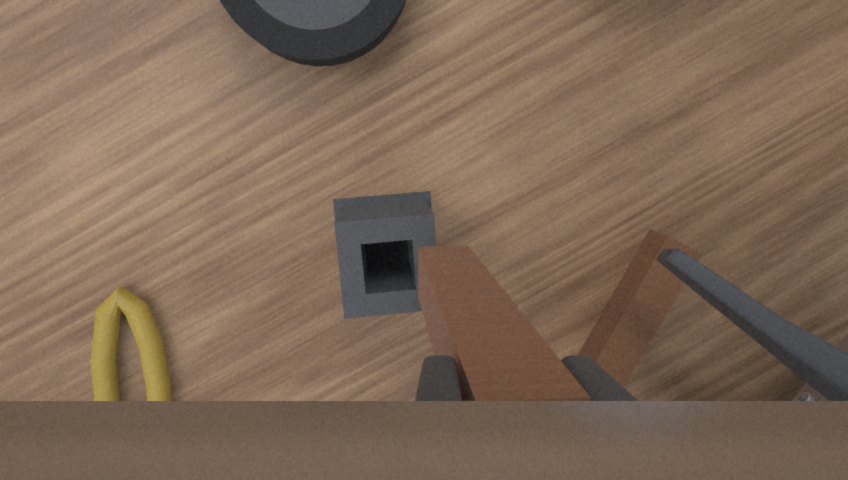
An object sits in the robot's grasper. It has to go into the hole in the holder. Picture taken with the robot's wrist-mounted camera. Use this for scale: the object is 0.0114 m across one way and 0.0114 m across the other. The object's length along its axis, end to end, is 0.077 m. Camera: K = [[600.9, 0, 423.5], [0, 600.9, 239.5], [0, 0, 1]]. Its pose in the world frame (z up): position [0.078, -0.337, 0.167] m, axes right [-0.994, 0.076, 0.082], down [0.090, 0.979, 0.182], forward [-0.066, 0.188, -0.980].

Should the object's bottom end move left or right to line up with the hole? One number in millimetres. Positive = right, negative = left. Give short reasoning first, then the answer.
Tip at (443, 271), hole at (388, 266)
Gap along the axis ≈ 5.2 mm
Pushed straight in, it lands at (440, 265)
Its miss has a component of 51.9 px right
Scale that way ≈ 4.28 px/mm
Offset = 51.9 / 4.28 = 12.1 mm
Final answer: -12.1
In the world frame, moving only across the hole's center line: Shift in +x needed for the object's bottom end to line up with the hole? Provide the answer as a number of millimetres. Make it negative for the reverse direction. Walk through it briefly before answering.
Move right ≈ -12.1 mm, along [-1.00, 0.08, 0.00]
Move down in the image ≈ 0.0 mm, along [0.08, 1.00, 0.00]
x: -12.1 × -1.0 + 0.0 × 0.08 = 12.1 mm
Final answer: 12.1
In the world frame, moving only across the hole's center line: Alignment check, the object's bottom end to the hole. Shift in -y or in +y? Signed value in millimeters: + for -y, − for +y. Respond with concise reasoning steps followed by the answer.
Move right ≈ -12.1 mm, along [-1.00, 0.08, 0.00]
Move down in the image ≈ 0.0 mm, along [0.08, 1.00, 0.00]
y: -12.1 × 0.08 + 0.0 × 1.0 = -1.0 mm
Final answer: 1.0
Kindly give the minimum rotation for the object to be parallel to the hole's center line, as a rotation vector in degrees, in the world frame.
[0, 0, 0]
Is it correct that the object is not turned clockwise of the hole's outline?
No
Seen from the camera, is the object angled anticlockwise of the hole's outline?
No
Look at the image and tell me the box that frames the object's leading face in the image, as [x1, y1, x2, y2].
[418, 246, 468, 296]
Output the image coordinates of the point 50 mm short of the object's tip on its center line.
(482, 352)
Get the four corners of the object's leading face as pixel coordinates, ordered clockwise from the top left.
(418, 246), (468, 246), (467, 294), (418, 296)
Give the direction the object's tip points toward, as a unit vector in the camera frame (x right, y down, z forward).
[-0.08, -0.18, 0.98]
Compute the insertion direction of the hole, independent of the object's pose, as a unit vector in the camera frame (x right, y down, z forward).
[-0.08, -0.18, 0.98]
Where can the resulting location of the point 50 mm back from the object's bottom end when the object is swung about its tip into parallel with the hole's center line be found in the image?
(482, 352)
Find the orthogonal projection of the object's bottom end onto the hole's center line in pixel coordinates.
(389, 272)
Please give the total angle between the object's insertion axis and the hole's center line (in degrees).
0°
